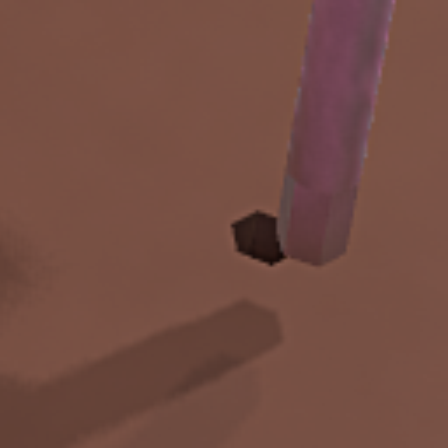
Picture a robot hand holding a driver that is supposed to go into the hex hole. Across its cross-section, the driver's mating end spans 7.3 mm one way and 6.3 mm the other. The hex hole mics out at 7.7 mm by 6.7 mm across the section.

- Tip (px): (309, 244)
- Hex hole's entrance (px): (265, 237)

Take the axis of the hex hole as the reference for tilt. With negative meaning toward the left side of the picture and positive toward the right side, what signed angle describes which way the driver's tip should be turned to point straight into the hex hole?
-3°
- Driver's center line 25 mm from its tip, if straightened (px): (355, 56)

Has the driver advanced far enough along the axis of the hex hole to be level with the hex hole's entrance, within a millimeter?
No
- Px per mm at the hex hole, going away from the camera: 6.9
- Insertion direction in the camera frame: [-0.09, 0.82, 0.56]
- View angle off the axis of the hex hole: 44°

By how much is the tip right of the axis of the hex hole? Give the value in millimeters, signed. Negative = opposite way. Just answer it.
4.6

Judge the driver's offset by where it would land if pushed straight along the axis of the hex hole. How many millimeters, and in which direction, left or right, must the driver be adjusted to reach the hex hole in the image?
4.6 mm, left
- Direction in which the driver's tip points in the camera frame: [-0.07, 0.86, 0.51]
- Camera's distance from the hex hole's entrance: 20.4 cm
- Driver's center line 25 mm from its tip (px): (345, 44)
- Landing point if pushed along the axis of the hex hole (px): (296, 301)

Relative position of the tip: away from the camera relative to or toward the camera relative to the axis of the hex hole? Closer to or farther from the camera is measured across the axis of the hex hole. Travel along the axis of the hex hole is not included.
Toward

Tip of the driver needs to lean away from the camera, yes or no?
Yes

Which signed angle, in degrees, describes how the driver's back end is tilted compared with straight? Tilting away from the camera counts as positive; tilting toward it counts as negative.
+3°
